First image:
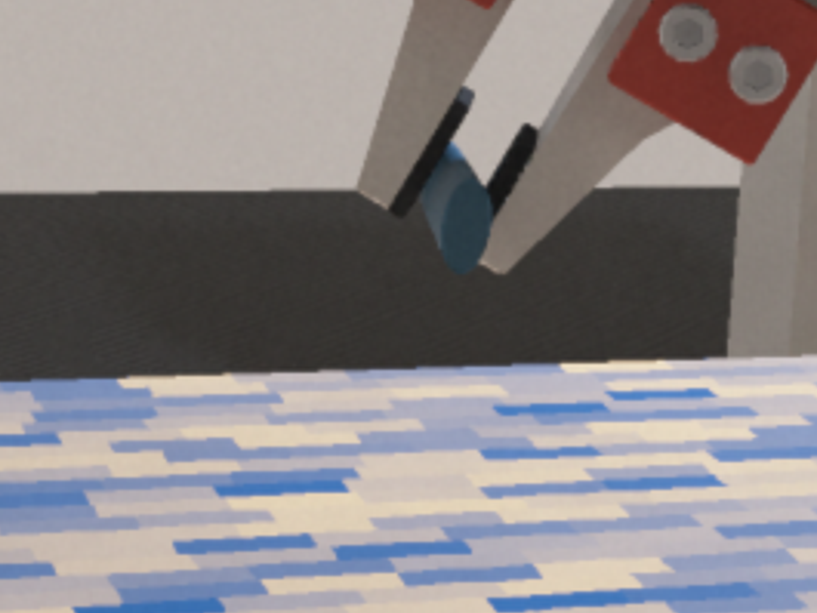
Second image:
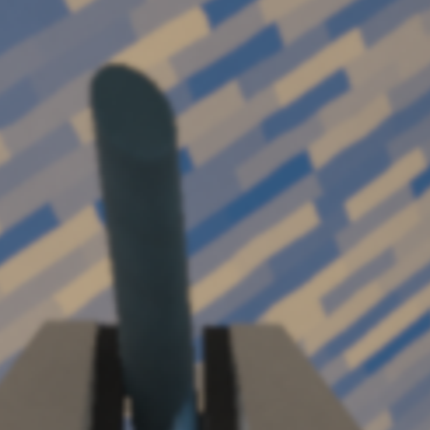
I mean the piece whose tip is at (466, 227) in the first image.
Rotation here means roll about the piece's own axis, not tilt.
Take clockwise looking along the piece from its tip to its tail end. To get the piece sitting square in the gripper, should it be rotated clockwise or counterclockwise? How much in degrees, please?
clockwise, 22 degrees

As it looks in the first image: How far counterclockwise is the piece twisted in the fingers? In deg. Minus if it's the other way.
22

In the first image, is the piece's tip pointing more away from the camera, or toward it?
toward

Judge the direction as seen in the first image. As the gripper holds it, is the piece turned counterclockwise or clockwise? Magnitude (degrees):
counterclockwise, 22 degrees
